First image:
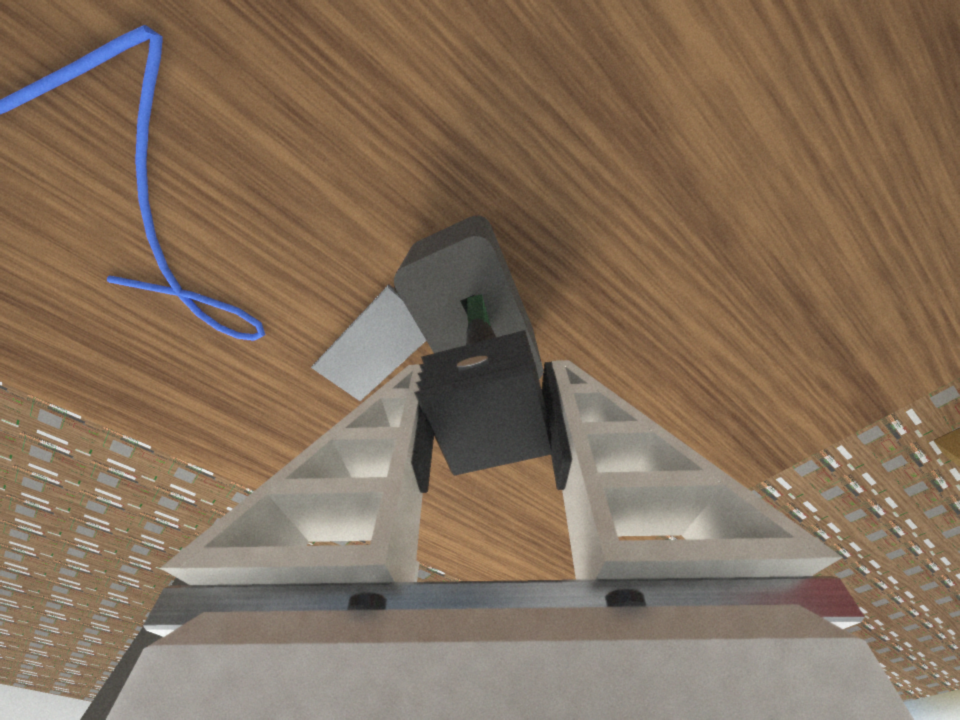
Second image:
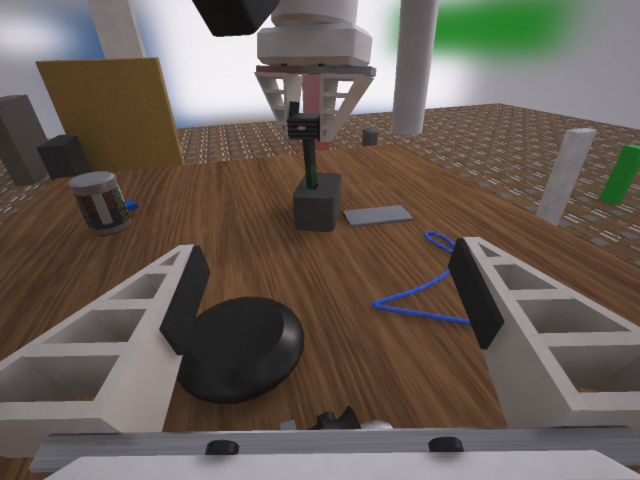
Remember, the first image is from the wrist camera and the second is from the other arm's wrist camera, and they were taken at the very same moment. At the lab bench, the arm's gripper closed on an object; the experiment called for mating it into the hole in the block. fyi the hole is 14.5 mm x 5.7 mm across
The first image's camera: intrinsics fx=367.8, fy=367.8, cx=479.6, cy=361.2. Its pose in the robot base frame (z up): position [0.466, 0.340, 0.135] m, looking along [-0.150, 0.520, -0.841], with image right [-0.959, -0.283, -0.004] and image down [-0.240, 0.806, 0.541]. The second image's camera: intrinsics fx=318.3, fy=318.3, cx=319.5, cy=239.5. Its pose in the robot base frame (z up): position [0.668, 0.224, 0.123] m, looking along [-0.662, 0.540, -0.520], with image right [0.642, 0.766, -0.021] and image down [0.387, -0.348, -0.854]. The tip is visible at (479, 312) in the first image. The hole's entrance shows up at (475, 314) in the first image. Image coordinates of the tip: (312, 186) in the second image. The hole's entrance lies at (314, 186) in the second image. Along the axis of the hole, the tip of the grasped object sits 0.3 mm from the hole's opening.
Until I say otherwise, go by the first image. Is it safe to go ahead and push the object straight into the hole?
No. Swing the object's tail end 2° left, pivoting on its tip. Twist it 8° counterclockwise, as seen from its tail end. Move the object 1.6 mm left and 1.0 mm to the far side. Then slide it straight in.
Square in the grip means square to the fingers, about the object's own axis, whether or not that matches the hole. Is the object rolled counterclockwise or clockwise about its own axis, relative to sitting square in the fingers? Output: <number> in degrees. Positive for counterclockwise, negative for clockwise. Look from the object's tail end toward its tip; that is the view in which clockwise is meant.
+13
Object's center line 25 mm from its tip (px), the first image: (482, 347)
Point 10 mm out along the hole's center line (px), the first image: (474, 327)
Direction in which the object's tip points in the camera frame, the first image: [-0.04, -0.53, 0.85]
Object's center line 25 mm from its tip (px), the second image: (310, 159)
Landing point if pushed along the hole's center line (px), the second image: (312, 186)
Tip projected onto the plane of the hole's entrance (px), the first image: (479, 312)
